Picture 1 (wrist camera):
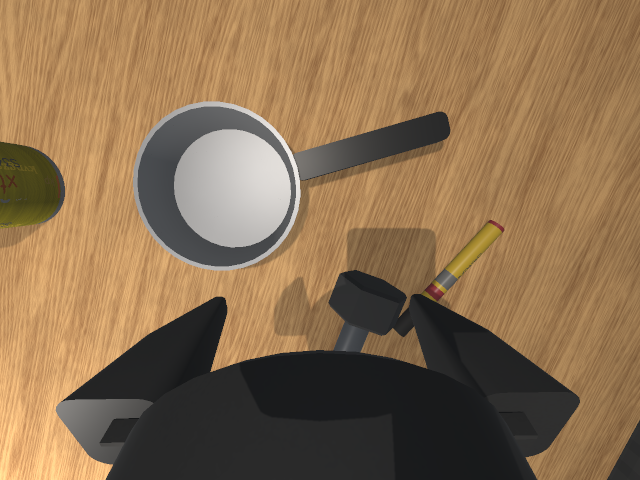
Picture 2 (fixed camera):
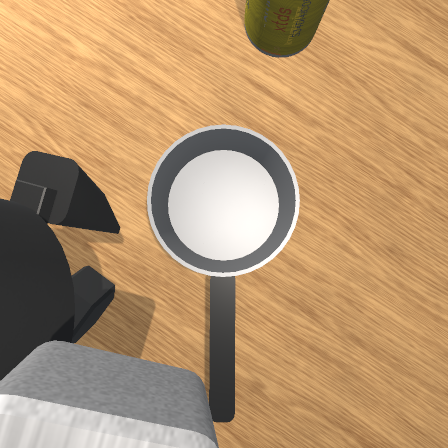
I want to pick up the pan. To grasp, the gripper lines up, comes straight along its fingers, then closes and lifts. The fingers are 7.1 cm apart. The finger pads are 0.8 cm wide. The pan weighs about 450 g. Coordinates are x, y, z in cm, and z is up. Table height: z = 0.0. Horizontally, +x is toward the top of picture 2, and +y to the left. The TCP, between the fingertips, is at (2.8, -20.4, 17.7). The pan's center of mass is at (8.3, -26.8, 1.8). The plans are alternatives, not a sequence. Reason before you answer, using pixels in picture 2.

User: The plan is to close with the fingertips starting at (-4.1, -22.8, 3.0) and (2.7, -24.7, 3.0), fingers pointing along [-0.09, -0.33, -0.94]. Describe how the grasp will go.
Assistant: Open fingertips: (178, 350) and (199, 273)
Their height above the table: 3.0 cm
Way in: a finger hits the pan at (191, 268).
Answer: A finger hits the pan on the way in.

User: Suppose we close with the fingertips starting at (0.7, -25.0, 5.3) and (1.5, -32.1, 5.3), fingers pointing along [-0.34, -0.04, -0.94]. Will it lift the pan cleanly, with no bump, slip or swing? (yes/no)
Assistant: Open fingertips: (201, 300) and (285, 290)
Their height above the table: 5.3 cm
Way in: clear.
Between the pads: nothing. They close 0.9 cm short of it.
Answer: no
